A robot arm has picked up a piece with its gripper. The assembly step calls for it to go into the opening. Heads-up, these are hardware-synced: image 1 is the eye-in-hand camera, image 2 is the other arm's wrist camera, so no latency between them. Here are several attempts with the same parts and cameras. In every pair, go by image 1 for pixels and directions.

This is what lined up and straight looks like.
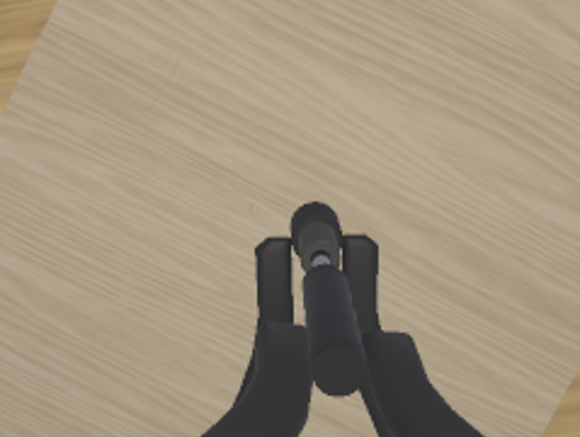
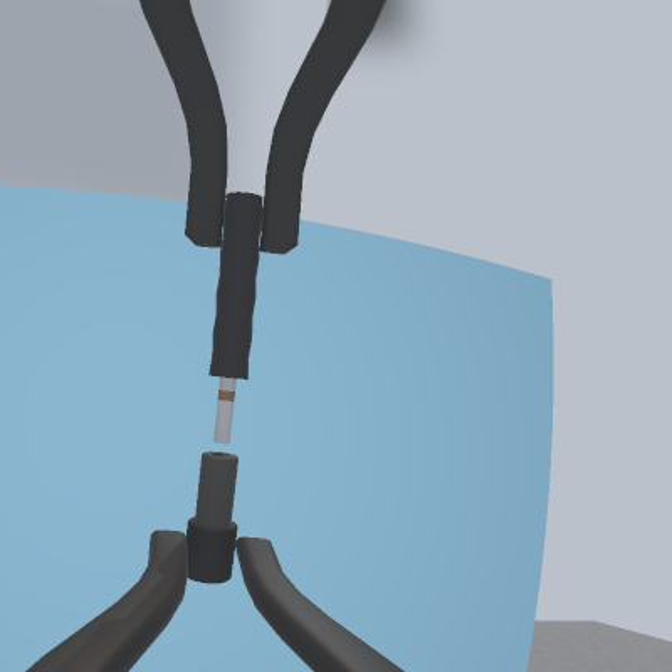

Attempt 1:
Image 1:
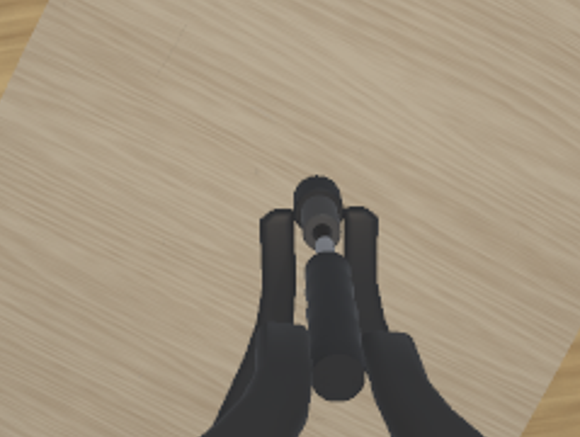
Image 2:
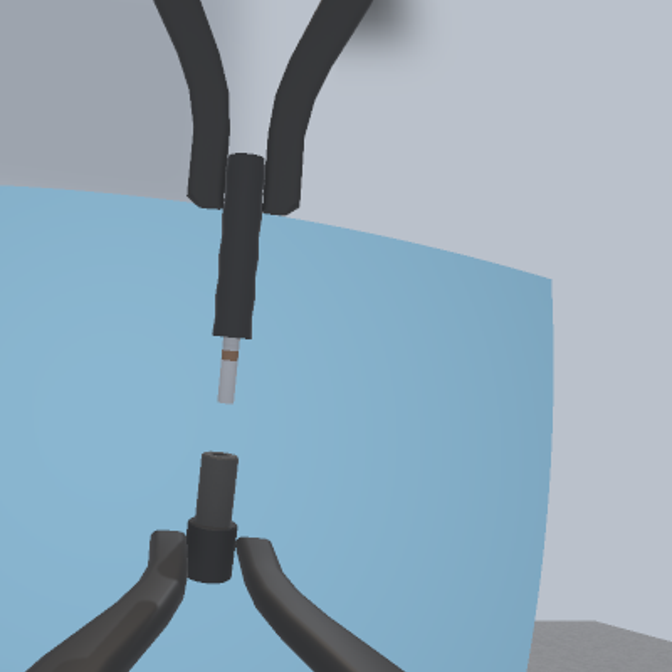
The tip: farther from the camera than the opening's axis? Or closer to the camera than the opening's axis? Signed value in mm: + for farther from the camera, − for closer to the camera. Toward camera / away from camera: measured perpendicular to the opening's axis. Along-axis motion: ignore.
-1.2

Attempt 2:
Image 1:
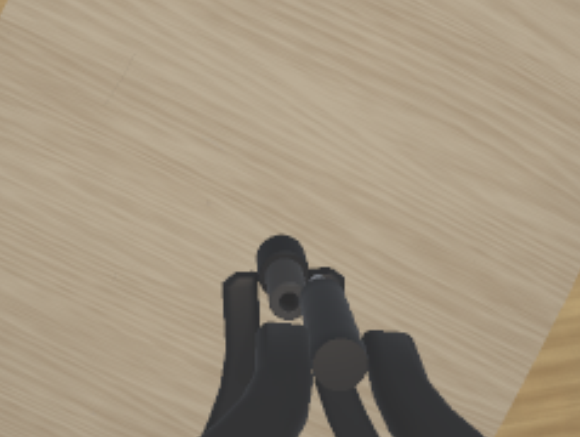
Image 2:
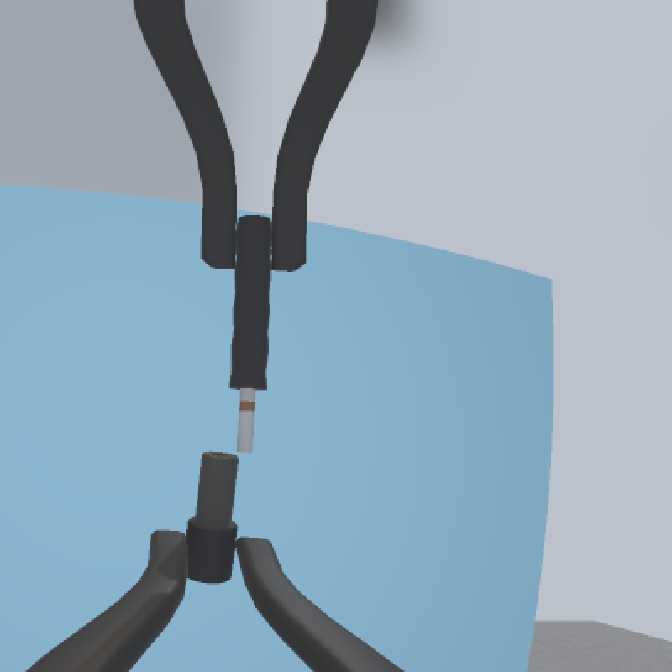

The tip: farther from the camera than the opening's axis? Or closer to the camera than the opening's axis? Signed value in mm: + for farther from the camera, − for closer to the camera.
-2.6

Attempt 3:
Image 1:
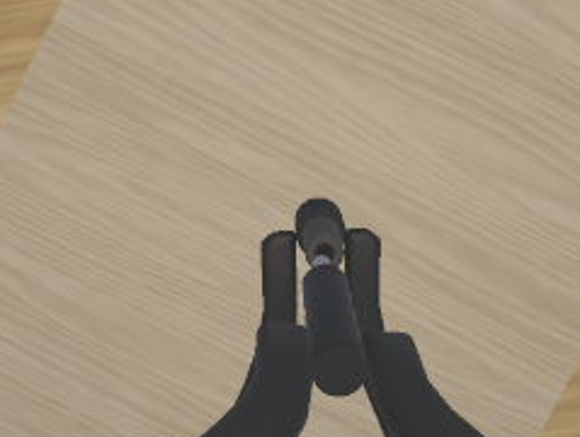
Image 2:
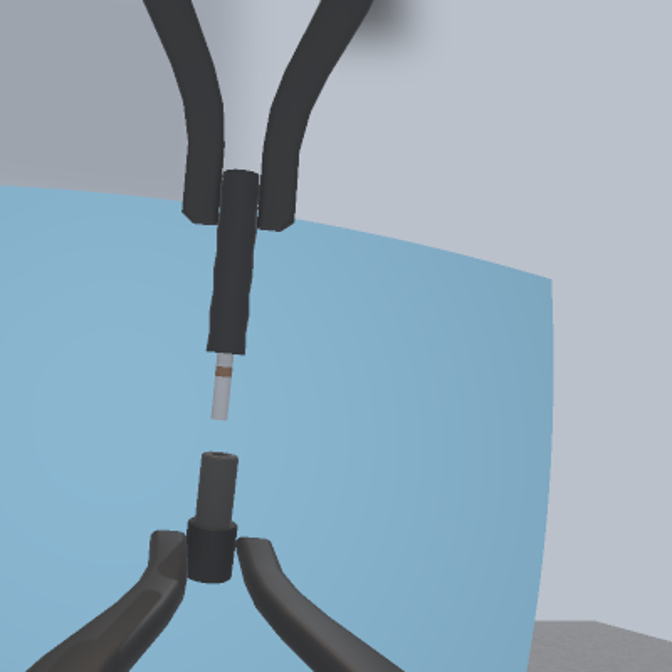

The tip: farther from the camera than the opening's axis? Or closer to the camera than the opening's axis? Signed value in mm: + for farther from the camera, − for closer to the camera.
-0.3
